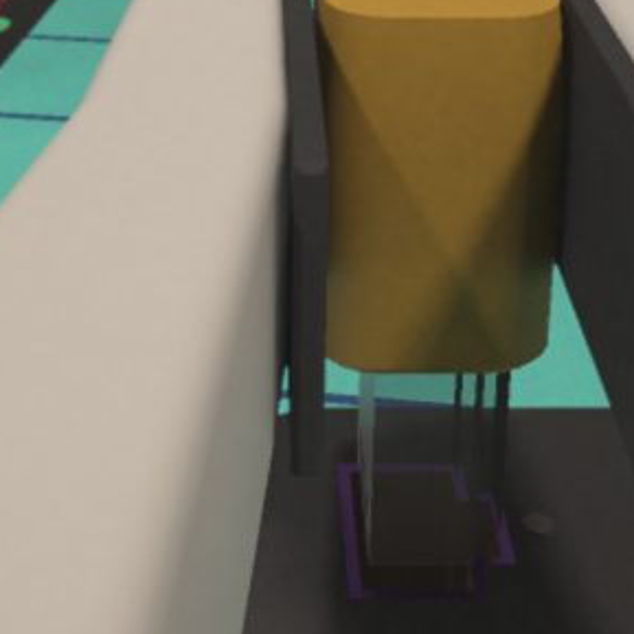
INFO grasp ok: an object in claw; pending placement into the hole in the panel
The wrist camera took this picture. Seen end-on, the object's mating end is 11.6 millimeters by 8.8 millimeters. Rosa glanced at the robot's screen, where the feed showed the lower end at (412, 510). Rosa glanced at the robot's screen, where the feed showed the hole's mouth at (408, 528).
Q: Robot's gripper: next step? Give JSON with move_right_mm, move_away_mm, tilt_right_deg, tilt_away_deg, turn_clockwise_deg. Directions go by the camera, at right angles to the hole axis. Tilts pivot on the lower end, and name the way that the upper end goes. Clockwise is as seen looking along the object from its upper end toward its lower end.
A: {"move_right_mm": -0.2, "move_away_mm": 0.1, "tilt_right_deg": 0, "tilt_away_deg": 0, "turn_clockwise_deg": 0}
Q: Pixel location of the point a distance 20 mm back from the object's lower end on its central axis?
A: (423, 240)
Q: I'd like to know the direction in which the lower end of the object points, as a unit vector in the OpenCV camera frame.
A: [0.00, 0.95, 0.32]
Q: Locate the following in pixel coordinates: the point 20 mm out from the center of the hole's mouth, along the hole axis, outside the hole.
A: (419, 262)
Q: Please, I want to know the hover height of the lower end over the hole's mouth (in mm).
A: 2 mm
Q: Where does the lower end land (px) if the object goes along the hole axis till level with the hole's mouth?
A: (411, 529)
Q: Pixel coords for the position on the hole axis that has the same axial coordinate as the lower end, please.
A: (409, 509)
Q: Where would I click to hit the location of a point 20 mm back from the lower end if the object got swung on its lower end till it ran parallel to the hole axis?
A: (423, 241)
